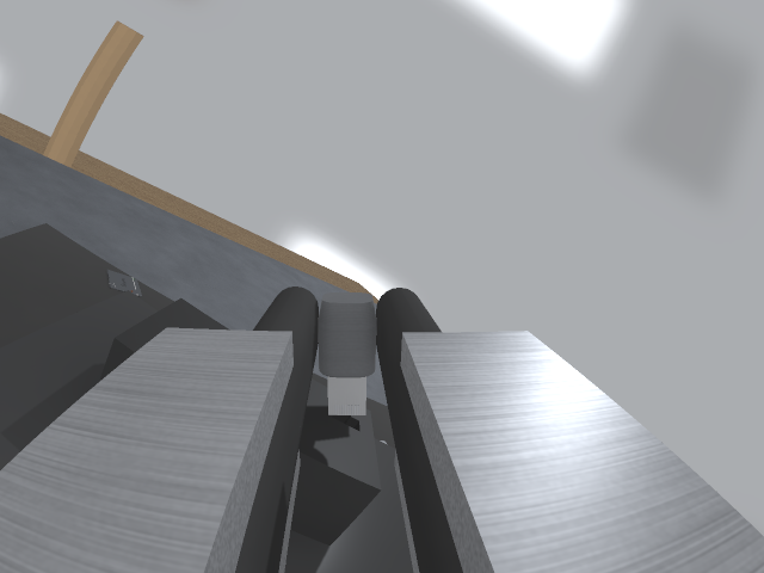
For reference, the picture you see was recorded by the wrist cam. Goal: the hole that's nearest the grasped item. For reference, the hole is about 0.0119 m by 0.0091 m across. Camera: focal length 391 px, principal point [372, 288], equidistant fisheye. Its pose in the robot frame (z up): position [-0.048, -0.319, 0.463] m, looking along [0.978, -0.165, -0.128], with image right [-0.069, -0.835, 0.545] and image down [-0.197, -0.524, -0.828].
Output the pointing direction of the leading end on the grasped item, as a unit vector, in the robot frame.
[0.03, -0.53, -0.85]

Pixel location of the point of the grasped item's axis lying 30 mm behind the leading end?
[347, 321]

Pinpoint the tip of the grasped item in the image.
[347, 410]

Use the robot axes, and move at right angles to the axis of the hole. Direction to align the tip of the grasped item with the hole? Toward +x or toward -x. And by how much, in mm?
+x, 0.5 mm

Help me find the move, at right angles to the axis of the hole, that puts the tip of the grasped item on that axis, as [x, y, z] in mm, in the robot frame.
[0.5, -0.8, 0.0]

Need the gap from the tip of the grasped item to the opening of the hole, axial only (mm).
3.2 mm

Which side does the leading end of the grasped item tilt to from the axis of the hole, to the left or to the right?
right

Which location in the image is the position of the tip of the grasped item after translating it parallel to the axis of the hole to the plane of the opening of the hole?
[341, 417]

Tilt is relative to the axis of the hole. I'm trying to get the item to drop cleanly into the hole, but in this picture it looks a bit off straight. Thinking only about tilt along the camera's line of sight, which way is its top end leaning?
Toward the camera

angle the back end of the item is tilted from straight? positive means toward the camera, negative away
+12.2°

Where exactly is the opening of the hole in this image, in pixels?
[344, 418]

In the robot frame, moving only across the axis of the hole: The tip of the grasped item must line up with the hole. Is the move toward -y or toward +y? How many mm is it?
-y, 0.8 mm
